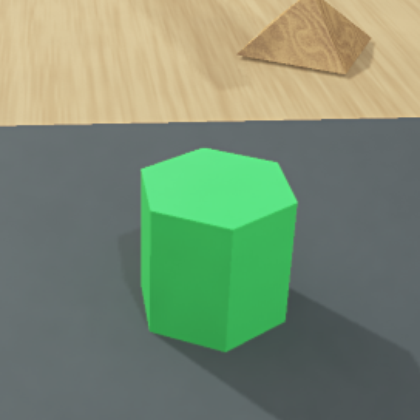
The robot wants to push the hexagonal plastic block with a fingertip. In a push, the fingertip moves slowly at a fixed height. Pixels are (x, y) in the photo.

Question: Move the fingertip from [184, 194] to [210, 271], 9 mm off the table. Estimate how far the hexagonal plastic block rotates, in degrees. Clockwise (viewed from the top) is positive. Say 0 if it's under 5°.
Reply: 0
